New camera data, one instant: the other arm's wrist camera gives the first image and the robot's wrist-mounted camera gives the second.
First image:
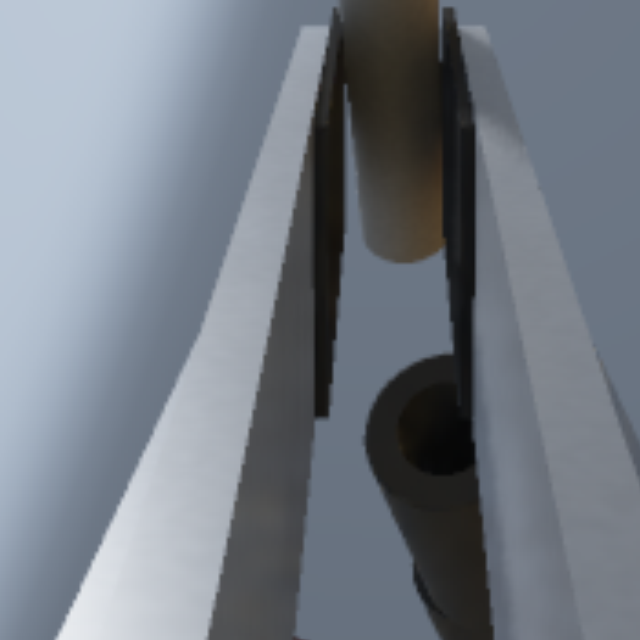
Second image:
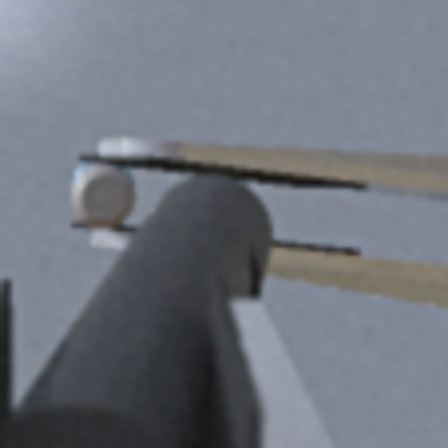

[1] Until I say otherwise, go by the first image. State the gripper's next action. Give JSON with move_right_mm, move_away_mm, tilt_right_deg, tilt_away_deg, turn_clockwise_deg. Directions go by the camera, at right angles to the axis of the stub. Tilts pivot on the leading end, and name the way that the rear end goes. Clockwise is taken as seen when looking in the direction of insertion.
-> {"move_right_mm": -2.1, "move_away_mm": 12.4, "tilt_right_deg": -9, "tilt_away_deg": -7, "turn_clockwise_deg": 0}
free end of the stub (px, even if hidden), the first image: (406, 237)
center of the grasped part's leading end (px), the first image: (445, 427)
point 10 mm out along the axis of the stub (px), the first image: (412, 313)
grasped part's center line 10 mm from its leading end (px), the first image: (466, 483)
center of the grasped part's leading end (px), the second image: (211, 234)
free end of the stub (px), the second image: (103, 197)
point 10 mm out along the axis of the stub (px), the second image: (103, 200)
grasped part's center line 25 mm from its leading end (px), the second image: (190, 282)
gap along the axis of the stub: 9 mm
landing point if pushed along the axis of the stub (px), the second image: (206, 230)
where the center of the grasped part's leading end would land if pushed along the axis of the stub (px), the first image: (441, 356)
